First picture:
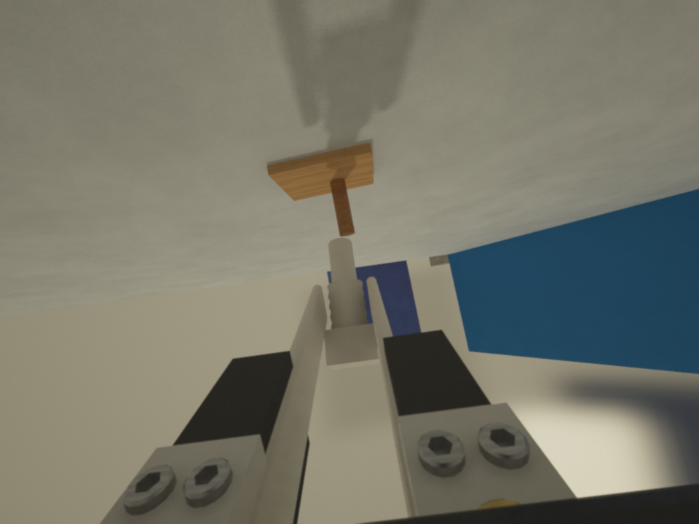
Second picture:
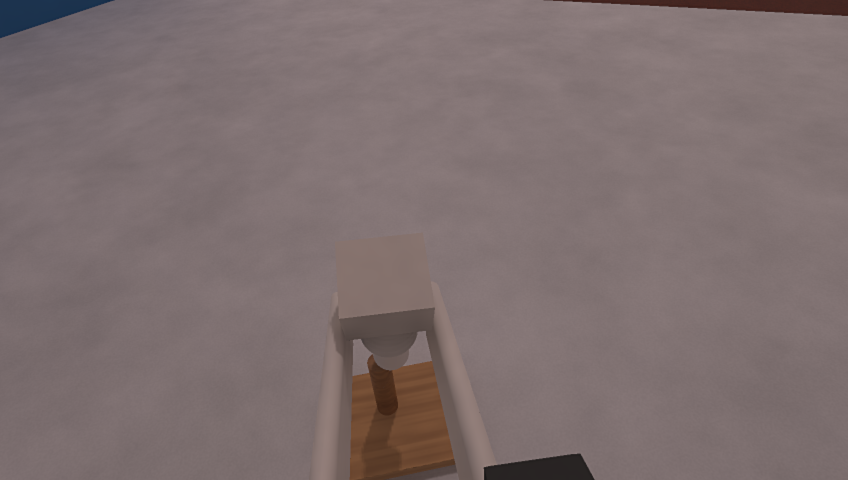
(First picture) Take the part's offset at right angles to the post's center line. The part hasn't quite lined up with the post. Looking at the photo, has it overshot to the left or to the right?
It has overshot to the left.
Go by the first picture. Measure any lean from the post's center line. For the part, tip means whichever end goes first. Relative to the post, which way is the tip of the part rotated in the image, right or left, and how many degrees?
Right, 3 degrees
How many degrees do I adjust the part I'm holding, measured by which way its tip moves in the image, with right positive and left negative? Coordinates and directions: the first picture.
-3°
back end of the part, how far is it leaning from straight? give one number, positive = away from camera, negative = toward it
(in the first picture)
-19°
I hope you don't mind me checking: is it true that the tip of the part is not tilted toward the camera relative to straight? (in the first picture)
Yes
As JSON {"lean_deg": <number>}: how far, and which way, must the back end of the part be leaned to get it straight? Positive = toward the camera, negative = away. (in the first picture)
{"lean_deg": -19}
